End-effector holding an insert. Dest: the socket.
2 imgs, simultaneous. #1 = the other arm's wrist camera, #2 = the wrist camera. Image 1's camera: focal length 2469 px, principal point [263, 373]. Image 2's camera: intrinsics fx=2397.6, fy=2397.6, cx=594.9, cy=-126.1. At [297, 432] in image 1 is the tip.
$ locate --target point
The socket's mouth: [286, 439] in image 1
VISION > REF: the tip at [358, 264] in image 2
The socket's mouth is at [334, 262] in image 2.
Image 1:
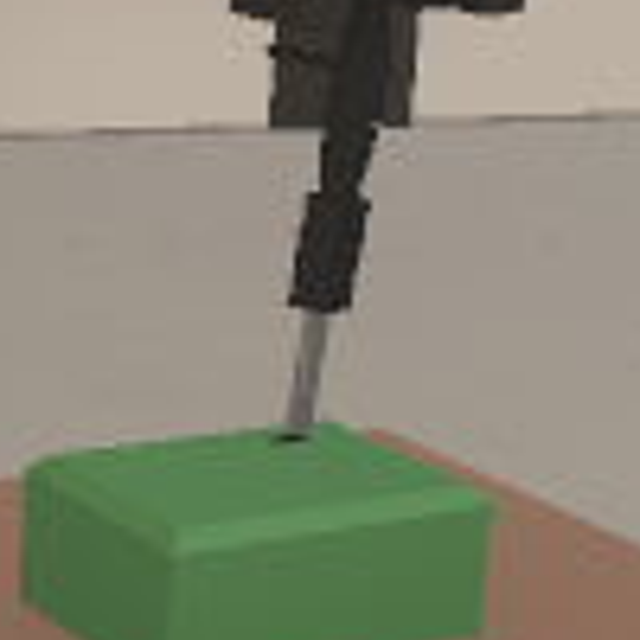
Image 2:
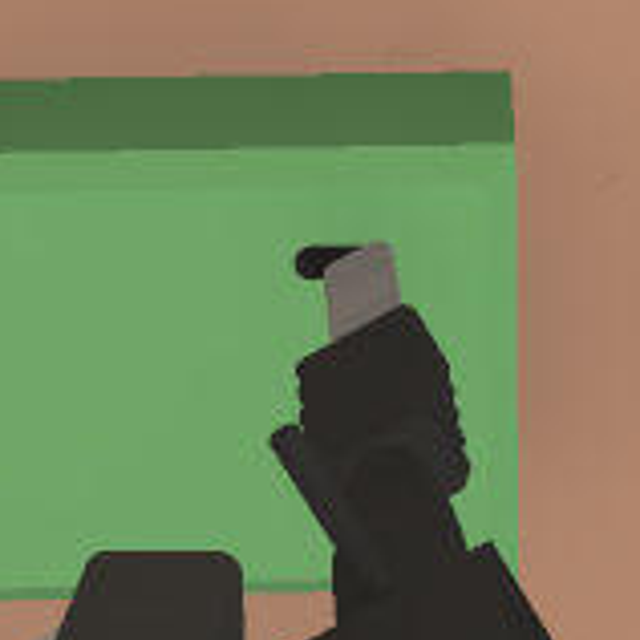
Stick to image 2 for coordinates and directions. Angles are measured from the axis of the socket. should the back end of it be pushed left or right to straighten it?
left
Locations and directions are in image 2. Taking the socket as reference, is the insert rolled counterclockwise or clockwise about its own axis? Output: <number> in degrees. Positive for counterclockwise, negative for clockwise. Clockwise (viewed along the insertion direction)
28
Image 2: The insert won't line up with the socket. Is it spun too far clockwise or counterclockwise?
It's spun 28° too far counterclockwise.
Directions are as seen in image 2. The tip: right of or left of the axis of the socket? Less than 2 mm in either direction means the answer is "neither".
neither
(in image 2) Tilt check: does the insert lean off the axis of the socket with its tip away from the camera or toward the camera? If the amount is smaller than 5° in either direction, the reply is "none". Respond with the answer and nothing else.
none
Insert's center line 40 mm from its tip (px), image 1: [355, 101]
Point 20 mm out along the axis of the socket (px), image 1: [299, 275]
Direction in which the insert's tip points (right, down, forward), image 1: [-0.16, 0.96, 0.23]
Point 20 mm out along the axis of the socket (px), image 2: [316, 396]
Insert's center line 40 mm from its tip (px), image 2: [404, 592]
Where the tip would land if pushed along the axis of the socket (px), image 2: [358, 260]
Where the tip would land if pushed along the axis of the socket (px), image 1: [296, 437]
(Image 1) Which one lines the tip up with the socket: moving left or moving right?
Left
